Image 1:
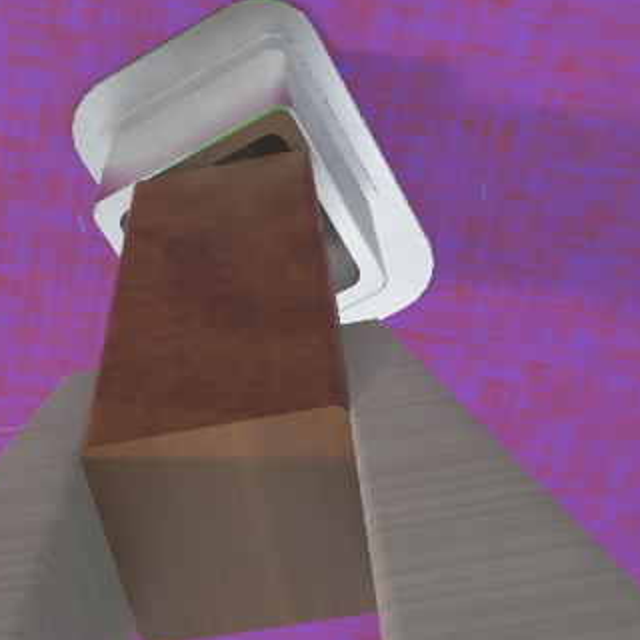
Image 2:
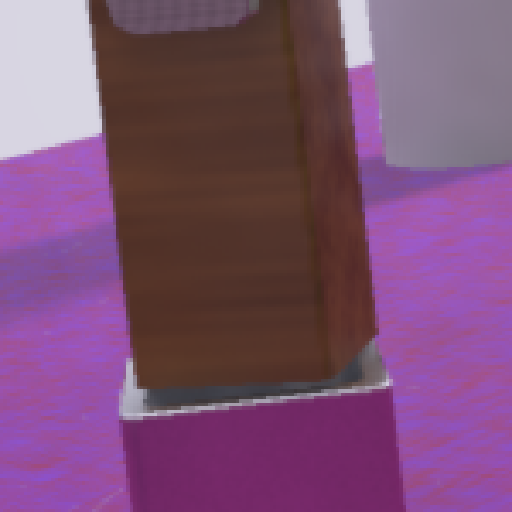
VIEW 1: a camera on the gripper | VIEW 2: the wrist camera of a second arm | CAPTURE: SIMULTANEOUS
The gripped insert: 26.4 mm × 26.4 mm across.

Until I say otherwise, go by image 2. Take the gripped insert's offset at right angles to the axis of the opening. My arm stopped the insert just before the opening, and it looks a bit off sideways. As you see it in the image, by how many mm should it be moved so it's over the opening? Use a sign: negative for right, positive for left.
+1.2 mm
